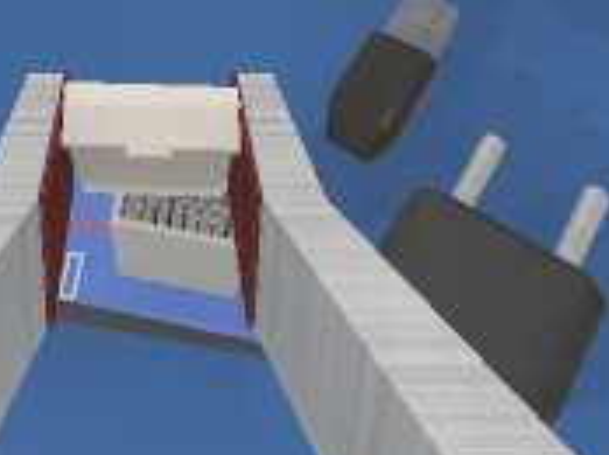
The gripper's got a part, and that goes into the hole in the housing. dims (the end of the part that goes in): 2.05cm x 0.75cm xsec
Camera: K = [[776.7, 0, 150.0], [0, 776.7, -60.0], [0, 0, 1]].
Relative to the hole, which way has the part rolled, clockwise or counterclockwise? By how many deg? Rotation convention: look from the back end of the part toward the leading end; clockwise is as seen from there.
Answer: counterclockwise, 8.9 degrees
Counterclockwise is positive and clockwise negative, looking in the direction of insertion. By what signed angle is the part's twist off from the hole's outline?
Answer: +8.9°
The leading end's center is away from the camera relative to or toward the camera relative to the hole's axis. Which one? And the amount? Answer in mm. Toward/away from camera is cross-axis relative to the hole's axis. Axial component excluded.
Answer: away, 0.4 mm
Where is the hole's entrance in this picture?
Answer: (185, 205)
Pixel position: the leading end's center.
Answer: (154, 170)
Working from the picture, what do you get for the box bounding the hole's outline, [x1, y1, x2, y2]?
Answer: [118, 169, 251, 242]
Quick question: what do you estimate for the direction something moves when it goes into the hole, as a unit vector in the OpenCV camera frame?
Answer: [0.01, 0.59, 0.81]
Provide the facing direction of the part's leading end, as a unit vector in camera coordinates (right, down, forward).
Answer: [0.02, 0.52, 0.85]
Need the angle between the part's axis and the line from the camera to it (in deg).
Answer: 14.9 degrees
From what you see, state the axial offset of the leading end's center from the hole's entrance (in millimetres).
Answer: 14.7 mm
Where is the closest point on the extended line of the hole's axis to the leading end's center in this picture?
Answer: (188, 175)
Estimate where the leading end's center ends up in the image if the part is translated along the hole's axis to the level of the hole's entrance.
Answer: (154, 200)
